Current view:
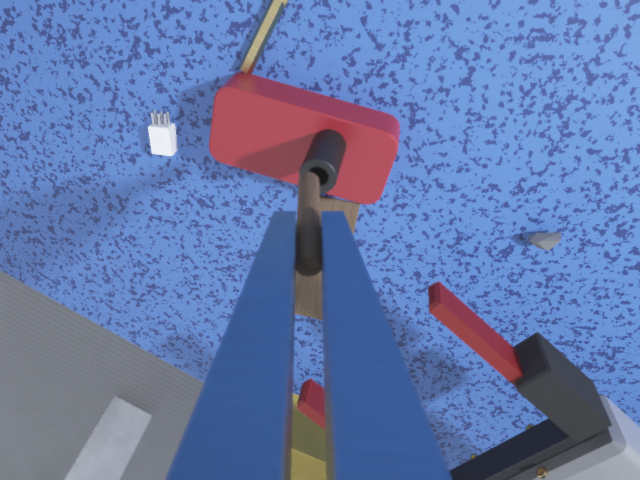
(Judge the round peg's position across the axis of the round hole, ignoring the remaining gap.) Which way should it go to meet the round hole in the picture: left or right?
Right
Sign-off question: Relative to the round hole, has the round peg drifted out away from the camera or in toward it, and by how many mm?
In toward the camera, 3.5 mm
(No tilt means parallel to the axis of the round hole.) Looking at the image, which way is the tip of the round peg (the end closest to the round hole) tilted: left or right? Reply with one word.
left
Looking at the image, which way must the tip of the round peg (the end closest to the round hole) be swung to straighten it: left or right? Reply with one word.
right
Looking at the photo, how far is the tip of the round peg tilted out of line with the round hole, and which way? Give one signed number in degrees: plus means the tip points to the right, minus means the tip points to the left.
-10°
